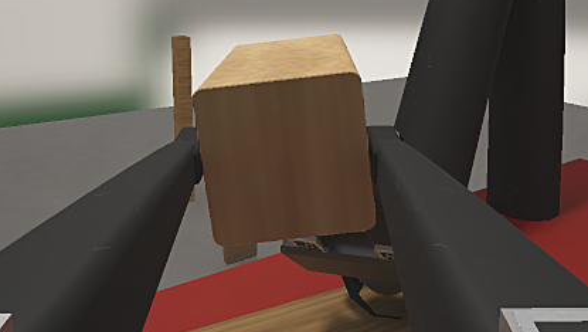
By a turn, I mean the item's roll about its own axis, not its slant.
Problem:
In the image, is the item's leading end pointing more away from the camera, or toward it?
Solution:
away

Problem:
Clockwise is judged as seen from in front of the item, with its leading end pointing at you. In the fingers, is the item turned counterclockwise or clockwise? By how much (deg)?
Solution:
clockwise, 7 degrees

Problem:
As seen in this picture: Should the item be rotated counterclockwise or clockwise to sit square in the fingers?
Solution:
clockwise

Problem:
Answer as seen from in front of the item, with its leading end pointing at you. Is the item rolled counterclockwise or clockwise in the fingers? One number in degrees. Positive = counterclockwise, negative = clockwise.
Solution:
-7
